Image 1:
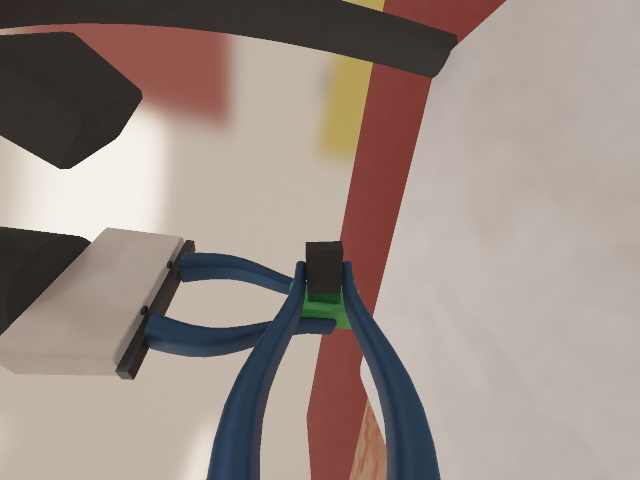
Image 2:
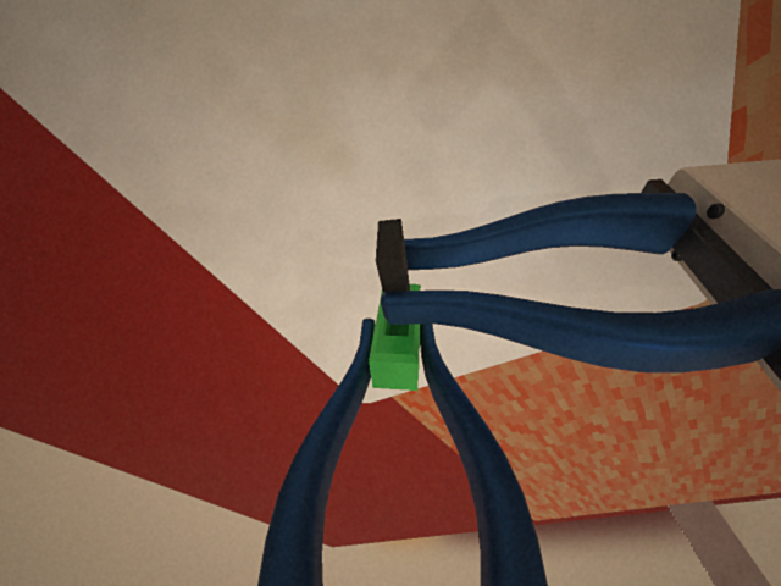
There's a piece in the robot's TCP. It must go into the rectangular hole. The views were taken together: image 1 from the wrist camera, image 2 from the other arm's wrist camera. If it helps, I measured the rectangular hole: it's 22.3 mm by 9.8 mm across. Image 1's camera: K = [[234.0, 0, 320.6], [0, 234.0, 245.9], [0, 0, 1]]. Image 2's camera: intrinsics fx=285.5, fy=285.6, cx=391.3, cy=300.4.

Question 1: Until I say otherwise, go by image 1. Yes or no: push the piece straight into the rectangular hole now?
No. Tilt the piece's back end 10° right and 3° to the near side, pivoting on its leading end. Roll it 4° clockwise, as seen from its back end. Shift the piece 1.7 mm right and 1.6 mm to the far side. Then guide it straight in.
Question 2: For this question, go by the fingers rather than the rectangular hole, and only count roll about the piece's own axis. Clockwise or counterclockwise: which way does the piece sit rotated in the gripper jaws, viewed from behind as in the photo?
Counterclockwise
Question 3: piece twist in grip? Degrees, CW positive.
-4°
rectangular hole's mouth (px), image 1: (324, 296)
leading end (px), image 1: (323, 288)
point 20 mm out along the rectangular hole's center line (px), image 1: (329, 276)
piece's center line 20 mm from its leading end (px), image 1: (323, 265)
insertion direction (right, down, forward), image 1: [-0.16, 0.73, 0.66]
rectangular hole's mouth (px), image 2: (398, 315)
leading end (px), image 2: (400, 303)
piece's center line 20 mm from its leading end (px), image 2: (394, 269)
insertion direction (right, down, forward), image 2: [0.03, 0.75, 0.67]
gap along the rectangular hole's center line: 9.2 mm
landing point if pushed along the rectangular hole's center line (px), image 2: (400, 318)
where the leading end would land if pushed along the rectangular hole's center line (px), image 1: (321, 297)
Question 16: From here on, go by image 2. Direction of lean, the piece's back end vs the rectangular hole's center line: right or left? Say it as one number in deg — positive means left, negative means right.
6
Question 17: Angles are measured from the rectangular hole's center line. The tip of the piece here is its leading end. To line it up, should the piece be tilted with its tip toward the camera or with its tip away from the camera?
Tilt it 9° with its tip toward the camera.
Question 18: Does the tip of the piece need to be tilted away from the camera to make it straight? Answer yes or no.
no
